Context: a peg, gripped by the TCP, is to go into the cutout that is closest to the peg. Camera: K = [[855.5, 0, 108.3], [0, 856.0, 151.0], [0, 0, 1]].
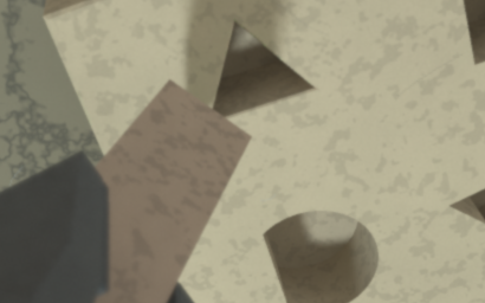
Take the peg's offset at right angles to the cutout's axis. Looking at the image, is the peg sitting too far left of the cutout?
Yes
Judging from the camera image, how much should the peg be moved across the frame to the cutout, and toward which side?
16 mm toward the right
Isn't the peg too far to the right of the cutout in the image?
No
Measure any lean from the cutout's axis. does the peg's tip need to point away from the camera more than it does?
no
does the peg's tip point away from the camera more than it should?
yes
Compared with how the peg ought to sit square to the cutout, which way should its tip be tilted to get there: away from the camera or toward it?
Toward it
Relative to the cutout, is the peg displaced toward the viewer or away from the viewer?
Away from the viewer
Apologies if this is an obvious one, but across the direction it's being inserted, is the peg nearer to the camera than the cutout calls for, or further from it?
further
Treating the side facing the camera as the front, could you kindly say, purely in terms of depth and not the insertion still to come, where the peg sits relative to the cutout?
Behind it
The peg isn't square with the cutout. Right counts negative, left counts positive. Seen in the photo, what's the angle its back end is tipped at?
18°
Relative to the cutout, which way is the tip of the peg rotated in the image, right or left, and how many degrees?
Right, 18 degrees
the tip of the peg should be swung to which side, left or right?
left
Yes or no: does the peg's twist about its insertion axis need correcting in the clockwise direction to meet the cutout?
Yes
